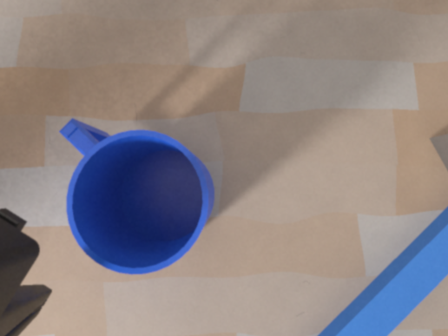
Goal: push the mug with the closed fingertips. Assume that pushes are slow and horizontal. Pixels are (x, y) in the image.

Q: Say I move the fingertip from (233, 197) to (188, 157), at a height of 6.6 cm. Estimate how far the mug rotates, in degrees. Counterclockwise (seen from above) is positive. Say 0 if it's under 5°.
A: 23
